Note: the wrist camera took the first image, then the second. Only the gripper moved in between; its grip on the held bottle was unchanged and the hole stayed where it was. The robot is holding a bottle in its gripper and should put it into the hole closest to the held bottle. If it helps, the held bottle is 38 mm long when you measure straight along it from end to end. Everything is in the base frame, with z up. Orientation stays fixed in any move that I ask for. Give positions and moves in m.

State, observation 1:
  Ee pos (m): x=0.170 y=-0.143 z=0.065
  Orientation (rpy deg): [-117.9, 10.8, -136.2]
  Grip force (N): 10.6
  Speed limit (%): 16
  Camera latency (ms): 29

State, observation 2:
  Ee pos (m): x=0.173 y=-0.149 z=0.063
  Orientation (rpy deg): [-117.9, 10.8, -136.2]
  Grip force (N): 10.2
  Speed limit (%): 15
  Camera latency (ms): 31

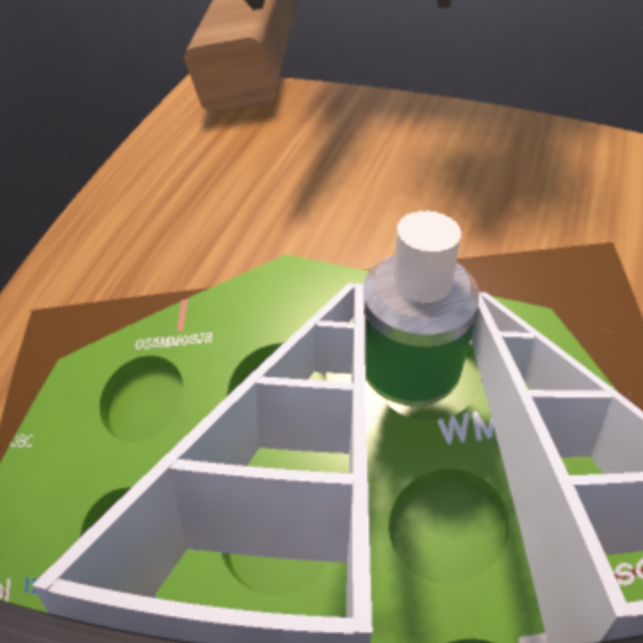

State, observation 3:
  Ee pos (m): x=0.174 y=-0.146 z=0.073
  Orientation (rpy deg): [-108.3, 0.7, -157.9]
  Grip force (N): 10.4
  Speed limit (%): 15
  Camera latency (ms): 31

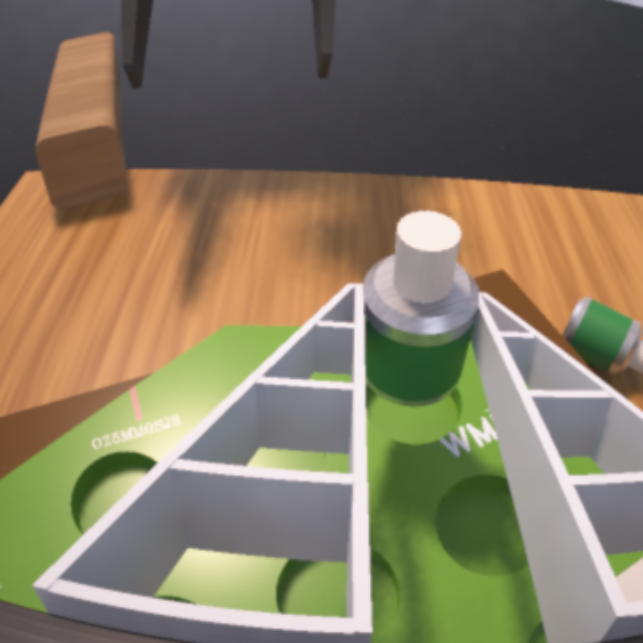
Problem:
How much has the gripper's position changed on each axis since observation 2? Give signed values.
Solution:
x=0.001 y=0.003 z=0.010

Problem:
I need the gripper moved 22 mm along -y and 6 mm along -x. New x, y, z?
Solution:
x=0.168 y=-0.168 z=0.073

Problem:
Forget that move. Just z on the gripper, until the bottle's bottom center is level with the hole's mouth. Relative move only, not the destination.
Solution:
x=0.000 y=0.000 z=-0.023
